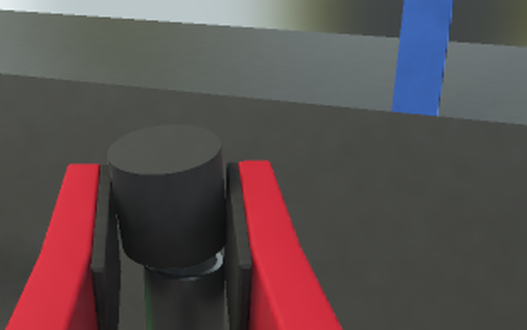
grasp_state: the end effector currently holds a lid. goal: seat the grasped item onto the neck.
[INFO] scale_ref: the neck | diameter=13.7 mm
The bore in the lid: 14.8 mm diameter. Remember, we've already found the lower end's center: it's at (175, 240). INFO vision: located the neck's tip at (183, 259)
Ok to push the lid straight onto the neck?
No. Swing the lid's upper end 5° right and 6° away from the camera, pivoting on its lower end. Shift the lid 1.3 mm right. Then push it straight on.

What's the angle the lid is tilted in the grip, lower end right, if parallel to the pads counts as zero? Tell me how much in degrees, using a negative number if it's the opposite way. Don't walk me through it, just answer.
+5

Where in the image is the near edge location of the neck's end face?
(184, 278)

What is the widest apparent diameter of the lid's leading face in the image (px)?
106 px

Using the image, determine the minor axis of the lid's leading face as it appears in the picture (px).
55 px

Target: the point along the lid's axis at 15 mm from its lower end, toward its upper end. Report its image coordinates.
(165, 157)

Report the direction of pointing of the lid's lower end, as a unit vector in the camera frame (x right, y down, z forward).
[0.08, 0.81, 0.58]

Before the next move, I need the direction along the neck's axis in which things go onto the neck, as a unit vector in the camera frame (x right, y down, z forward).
[0.00, 0.87, 0.49]

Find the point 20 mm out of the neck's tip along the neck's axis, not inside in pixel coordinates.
(181, 144)

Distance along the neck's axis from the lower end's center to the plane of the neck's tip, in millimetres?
3.7 mm

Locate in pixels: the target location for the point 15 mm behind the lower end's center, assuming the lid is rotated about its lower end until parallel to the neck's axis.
(173, 153)

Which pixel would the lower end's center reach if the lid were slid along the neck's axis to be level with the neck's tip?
(175, 260)

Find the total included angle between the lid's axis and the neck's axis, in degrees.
8°
